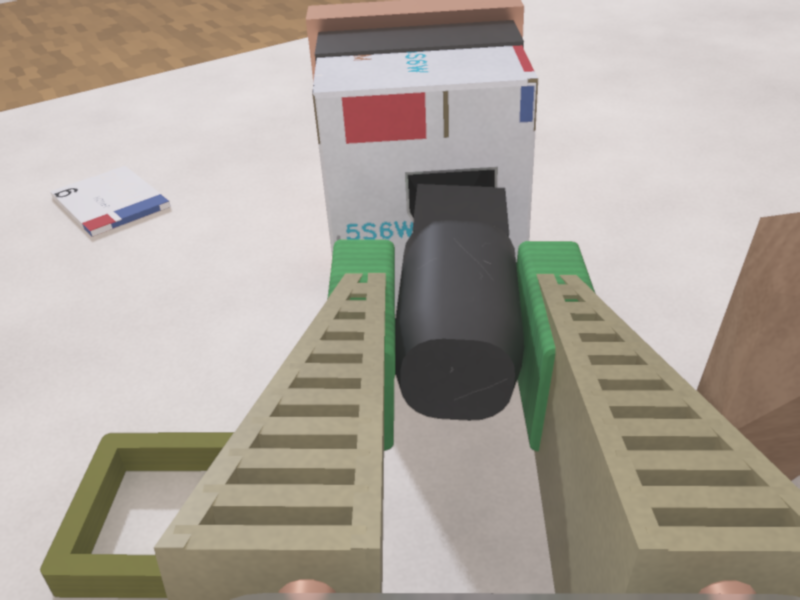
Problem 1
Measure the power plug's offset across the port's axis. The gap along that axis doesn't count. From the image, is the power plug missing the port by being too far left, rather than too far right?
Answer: No
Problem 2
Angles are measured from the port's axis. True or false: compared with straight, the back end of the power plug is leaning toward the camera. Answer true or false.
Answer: true
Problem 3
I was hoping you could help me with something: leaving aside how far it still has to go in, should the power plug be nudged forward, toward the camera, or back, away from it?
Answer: forward
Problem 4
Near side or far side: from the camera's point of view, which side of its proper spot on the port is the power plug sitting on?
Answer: Far side
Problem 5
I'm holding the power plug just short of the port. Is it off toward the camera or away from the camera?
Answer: It's off away from the camera.
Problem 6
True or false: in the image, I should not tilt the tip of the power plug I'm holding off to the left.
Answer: False
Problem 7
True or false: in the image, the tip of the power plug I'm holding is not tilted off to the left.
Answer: True
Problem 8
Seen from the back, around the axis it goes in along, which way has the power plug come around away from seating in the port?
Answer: Clockwise
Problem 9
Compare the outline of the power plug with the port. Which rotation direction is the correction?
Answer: Counterclockwise
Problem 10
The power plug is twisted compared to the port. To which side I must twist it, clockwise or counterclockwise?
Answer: Counterclockwise
